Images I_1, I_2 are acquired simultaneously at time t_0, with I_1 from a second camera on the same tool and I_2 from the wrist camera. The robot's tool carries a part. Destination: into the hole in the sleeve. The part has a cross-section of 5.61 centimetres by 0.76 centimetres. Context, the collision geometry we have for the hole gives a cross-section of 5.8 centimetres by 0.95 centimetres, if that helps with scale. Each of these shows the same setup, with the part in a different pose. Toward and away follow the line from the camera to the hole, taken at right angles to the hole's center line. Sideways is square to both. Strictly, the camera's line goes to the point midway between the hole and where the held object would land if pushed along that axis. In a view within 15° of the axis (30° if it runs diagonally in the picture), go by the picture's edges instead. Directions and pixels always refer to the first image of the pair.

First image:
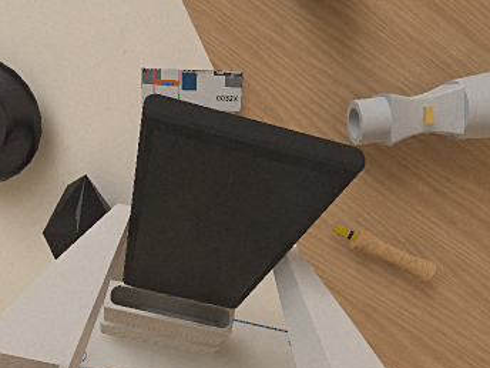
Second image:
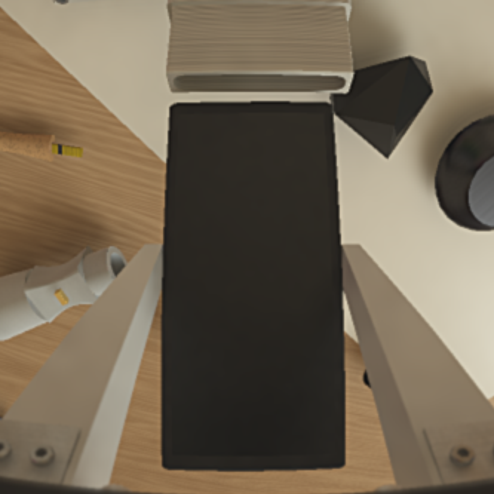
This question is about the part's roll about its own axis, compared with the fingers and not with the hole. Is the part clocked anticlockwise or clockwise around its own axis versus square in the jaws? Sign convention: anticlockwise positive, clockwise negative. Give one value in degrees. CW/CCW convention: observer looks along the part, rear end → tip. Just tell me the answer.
0
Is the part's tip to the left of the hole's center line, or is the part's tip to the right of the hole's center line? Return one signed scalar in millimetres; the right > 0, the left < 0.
+0.6
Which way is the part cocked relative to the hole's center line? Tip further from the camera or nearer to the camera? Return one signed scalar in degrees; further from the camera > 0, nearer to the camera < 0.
-2
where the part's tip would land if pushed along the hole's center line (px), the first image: (180, 293)

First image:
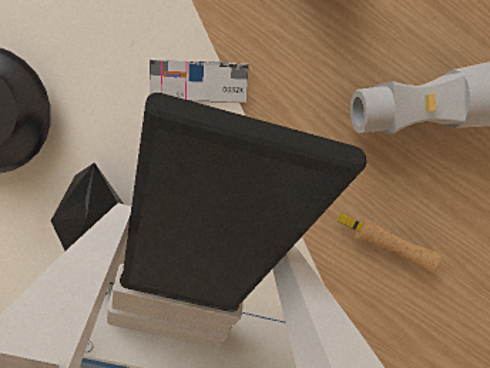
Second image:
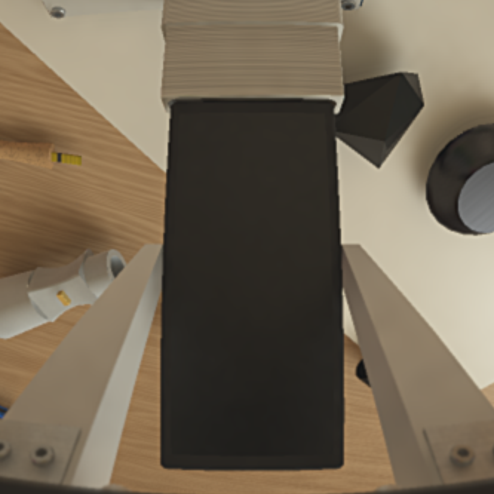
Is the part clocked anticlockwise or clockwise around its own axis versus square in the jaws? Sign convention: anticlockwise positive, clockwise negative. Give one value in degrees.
0
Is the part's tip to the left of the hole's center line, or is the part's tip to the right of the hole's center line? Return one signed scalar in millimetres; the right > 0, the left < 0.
0.0
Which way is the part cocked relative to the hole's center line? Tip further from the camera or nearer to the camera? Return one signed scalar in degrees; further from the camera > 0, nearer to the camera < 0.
0
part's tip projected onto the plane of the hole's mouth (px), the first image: (180, 291)

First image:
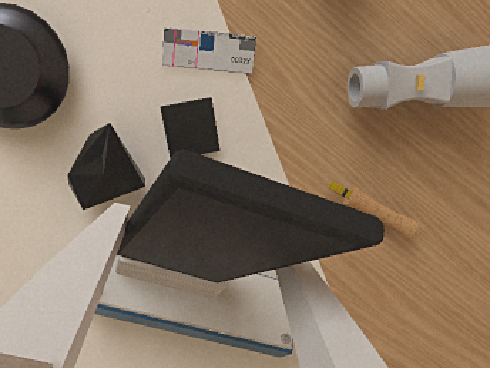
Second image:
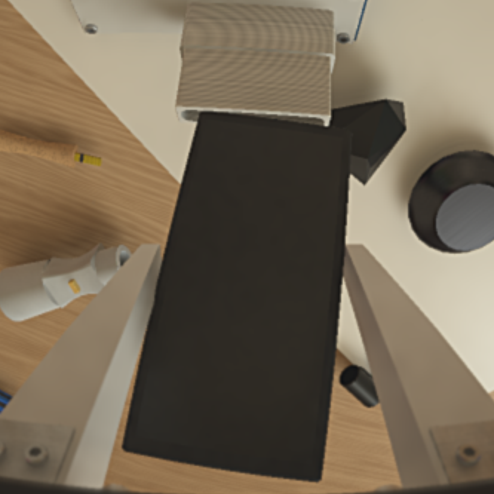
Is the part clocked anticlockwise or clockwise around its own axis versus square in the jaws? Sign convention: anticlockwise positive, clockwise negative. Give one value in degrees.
-1
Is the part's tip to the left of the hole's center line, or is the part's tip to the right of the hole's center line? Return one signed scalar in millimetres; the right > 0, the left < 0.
-11.9
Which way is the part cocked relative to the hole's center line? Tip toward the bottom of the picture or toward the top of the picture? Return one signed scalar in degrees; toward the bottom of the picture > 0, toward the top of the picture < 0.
-11
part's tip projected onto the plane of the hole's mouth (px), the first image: (164, 268)

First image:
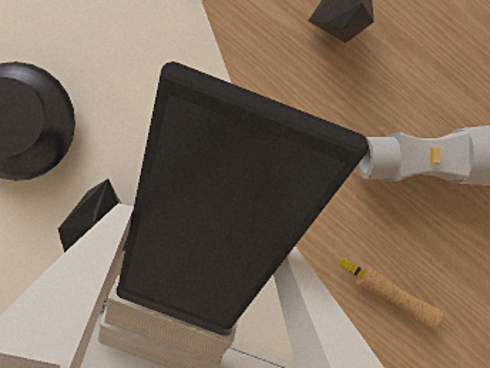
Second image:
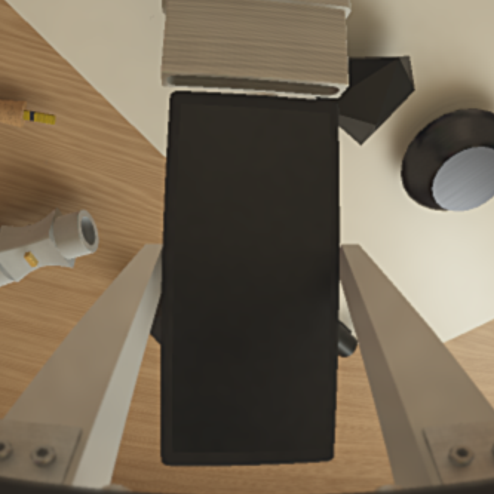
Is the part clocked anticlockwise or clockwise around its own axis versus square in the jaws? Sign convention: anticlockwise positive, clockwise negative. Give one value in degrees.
-8
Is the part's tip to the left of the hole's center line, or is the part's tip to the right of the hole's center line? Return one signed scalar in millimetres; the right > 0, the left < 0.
-0.4
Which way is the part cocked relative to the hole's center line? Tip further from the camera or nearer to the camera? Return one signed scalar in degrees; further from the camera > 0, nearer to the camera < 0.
0
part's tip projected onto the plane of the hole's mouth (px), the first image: (174, 307)

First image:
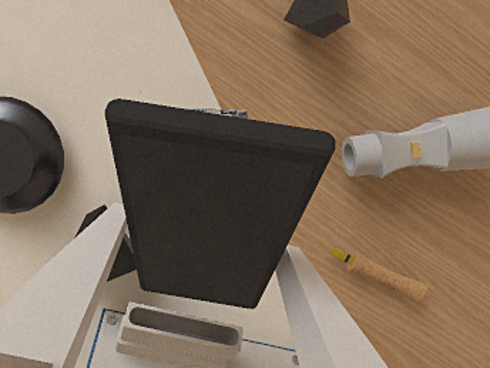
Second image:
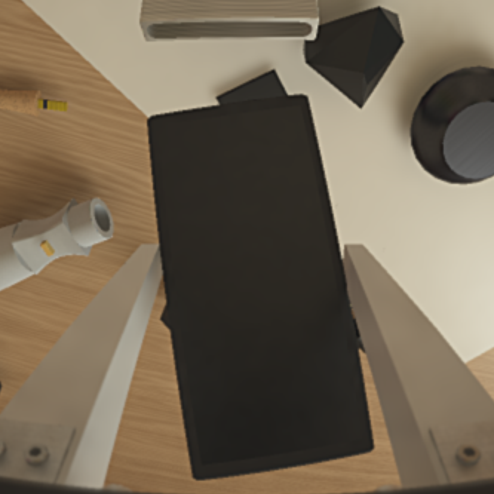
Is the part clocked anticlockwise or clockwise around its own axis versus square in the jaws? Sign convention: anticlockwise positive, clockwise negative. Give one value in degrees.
0
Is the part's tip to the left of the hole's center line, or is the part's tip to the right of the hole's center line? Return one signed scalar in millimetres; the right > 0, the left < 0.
+1.9
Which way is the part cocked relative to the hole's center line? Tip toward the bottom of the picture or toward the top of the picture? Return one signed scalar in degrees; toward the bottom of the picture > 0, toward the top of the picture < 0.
+1
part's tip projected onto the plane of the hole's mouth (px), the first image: (188, 309)

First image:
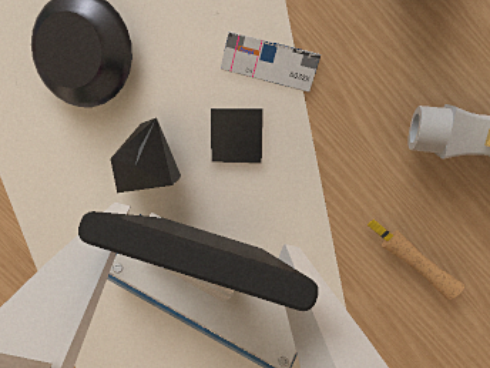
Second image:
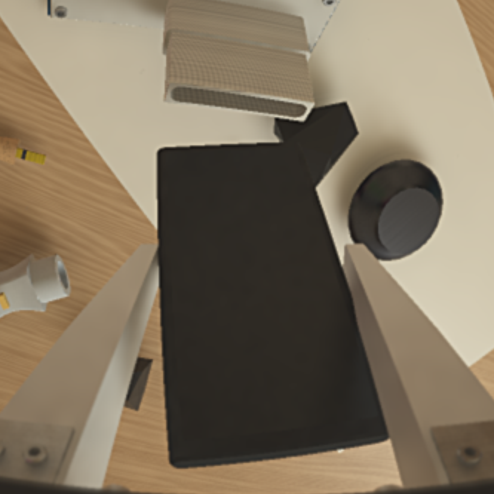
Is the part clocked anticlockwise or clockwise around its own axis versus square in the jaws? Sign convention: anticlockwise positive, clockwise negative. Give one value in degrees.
-3
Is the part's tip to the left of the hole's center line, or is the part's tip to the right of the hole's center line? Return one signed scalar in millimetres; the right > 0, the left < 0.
+5.2
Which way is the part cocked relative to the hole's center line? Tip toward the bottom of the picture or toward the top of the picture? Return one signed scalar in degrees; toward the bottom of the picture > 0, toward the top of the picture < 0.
-16
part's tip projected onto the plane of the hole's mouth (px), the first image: (204, 251)
